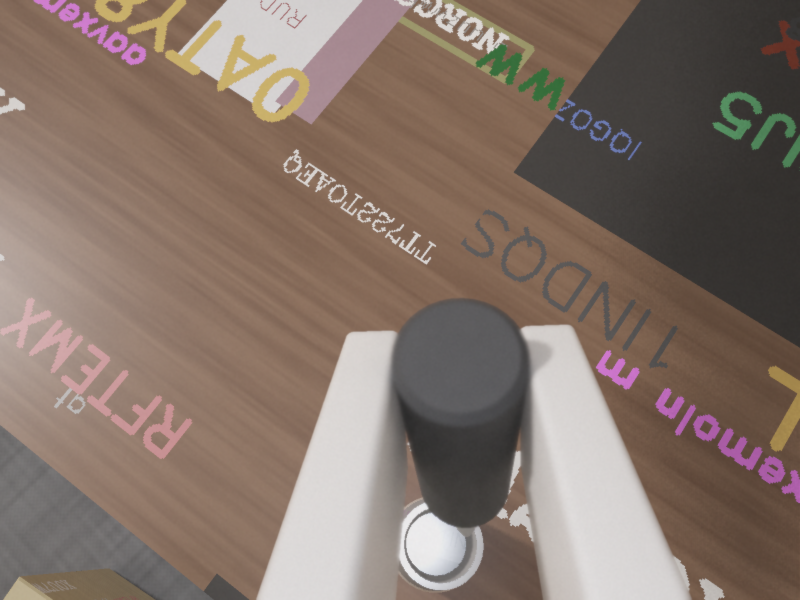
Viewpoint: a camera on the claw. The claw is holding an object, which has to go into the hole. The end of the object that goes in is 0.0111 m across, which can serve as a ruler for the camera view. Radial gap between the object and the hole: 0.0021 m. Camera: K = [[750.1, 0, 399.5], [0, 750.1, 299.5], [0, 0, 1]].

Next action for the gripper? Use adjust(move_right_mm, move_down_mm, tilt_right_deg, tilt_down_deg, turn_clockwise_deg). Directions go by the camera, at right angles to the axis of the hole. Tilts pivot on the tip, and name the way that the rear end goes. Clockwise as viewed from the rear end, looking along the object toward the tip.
adjust(-5.0, 2.5, 4, 10, 0)
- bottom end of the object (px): (466, 531)
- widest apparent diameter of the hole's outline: 77 px
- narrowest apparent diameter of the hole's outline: 72 px
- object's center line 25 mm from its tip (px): (465, 502)
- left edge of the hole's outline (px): (403, 544)
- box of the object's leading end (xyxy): [460, 525, 471, 536]
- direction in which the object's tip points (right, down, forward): [0.09, 0.47, 0.88]
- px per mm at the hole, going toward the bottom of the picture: 5.0
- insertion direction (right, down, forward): [0.02, 0.31, 0.95]
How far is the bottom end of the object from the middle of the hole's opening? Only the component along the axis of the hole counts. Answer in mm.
Hard to tell from nearly end-on: about 3 to 21 mm. A side view would help.
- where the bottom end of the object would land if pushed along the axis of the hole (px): (464, 531)
